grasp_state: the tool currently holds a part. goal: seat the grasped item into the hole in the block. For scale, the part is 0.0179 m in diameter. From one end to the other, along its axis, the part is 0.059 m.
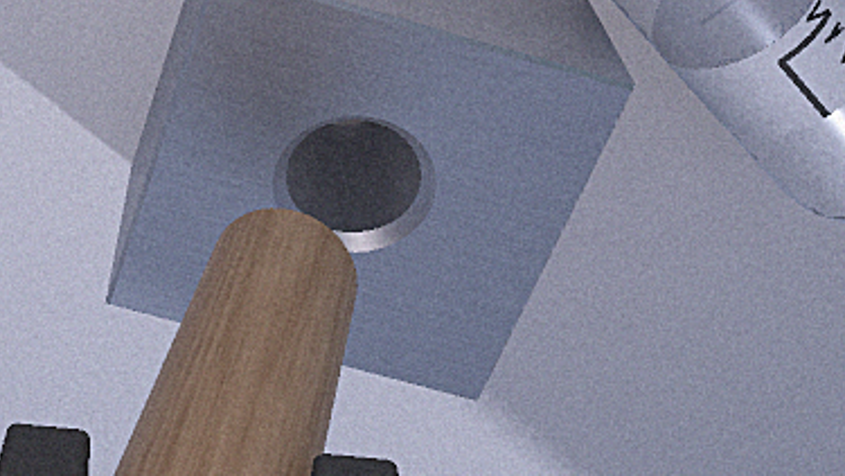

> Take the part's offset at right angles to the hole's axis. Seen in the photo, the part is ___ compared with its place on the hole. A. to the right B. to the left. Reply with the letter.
B
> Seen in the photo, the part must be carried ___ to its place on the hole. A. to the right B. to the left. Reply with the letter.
A
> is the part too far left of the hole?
yes
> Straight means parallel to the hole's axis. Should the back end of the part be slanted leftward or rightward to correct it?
It should be slanted rightward.
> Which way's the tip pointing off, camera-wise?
Away from the camera.
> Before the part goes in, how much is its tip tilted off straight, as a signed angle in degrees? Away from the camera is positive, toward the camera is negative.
+8.2°
